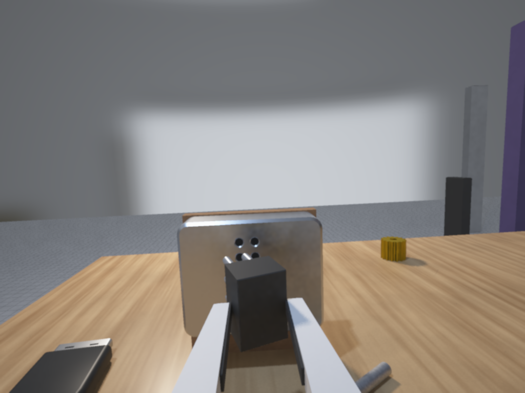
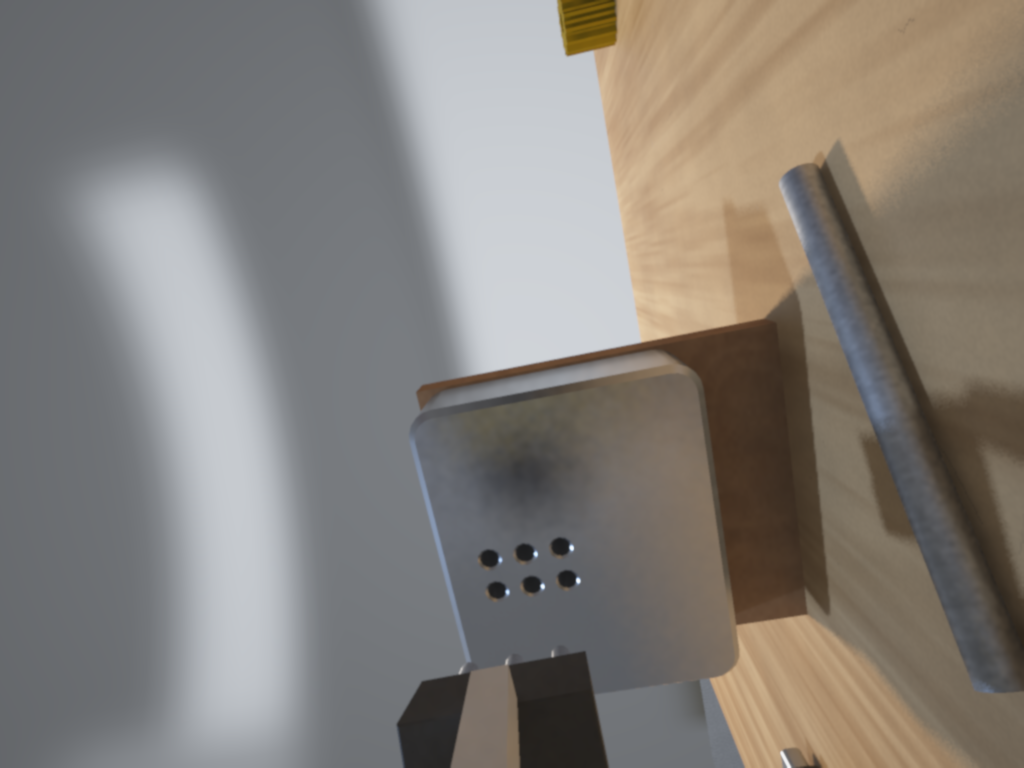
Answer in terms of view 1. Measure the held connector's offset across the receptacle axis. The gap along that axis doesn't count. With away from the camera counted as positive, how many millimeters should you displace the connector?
1 mm
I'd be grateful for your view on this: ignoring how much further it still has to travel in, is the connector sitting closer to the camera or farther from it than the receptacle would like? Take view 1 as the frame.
closer
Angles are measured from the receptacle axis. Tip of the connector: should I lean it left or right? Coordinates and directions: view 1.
Right.
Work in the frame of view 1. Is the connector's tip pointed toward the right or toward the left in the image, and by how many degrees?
Toward the left, 20.0°
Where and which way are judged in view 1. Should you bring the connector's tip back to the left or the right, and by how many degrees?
The right, 20.0°
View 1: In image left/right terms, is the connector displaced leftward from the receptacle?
Yes
